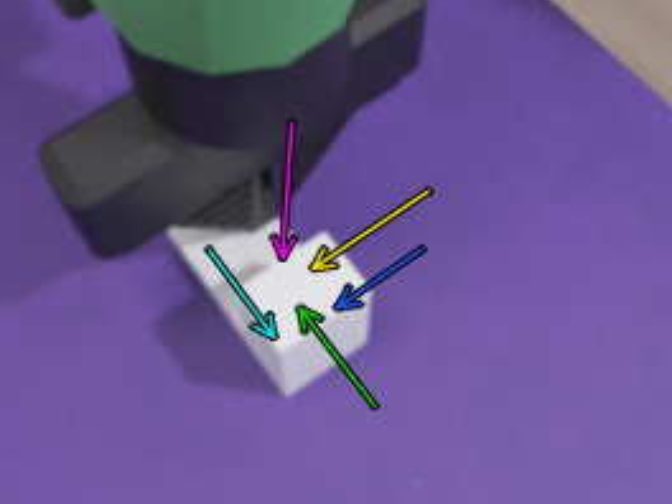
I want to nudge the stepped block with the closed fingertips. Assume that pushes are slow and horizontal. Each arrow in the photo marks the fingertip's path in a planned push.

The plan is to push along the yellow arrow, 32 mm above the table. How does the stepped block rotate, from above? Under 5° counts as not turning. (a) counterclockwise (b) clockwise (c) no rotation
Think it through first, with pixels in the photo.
The push goes from [428, 191] to [313, 268].
In the photo, it goes mostly left.
The center of mass is at [286, 298]. Projected to the push's height, it's at [284, 286].
The push's line passes through the center of mass.
Pushing left, through the center of mass, slides it with almost no turn.
Answer: c
